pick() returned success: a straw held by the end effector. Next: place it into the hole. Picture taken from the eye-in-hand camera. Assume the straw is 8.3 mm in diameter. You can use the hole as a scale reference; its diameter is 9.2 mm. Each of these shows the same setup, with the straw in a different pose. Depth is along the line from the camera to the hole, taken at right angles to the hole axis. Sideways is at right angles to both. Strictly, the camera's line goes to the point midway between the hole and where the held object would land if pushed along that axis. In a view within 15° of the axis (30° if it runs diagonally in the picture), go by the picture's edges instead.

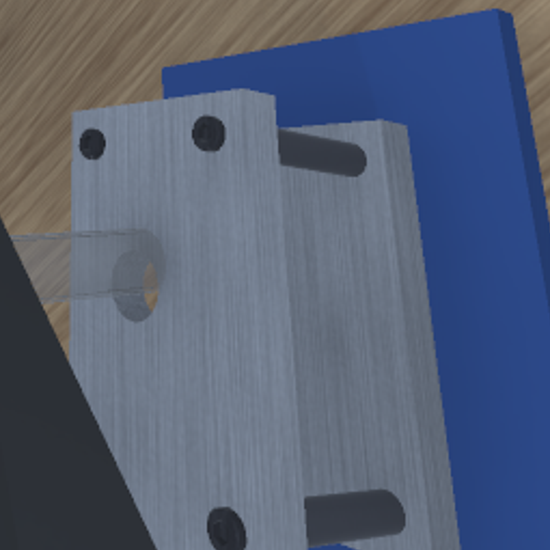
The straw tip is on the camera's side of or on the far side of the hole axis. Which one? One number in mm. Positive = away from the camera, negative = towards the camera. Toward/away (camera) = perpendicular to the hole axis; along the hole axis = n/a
-3.0

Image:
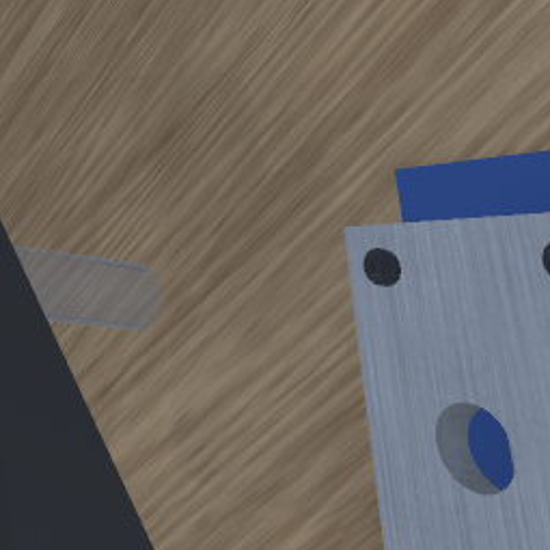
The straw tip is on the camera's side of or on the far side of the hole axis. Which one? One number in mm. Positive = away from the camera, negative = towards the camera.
27.1

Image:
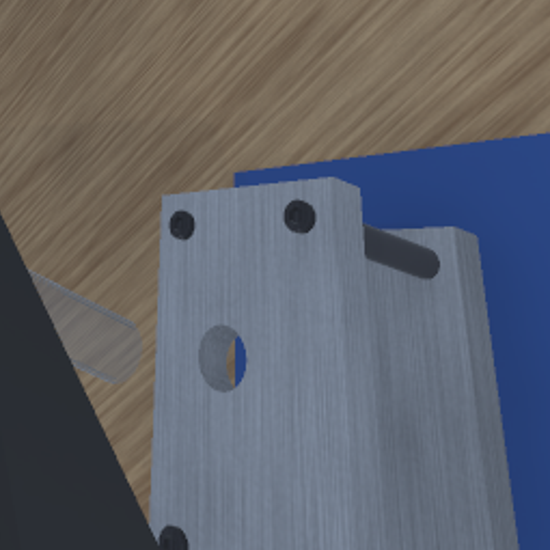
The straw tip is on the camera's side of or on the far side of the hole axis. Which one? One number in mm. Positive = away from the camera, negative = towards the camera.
-3.5

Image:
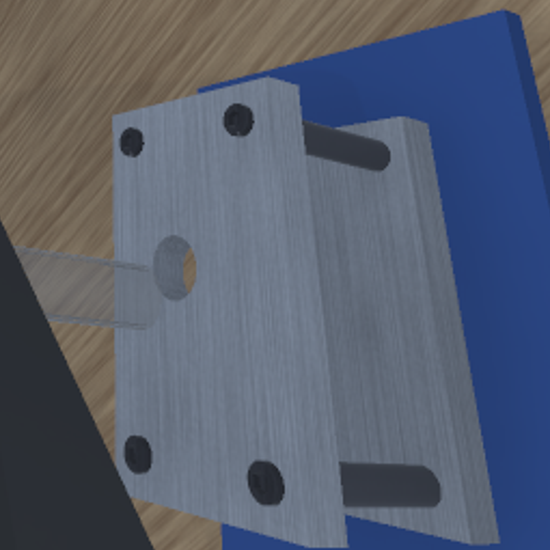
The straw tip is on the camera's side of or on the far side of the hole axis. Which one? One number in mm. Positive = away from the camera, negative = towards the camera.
-6.2

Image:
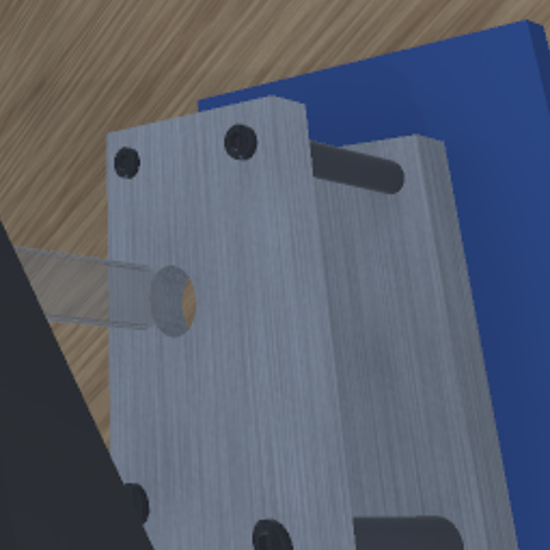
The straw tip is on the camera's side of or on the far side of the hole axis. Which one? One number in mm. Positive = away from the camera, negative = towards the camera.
0.0
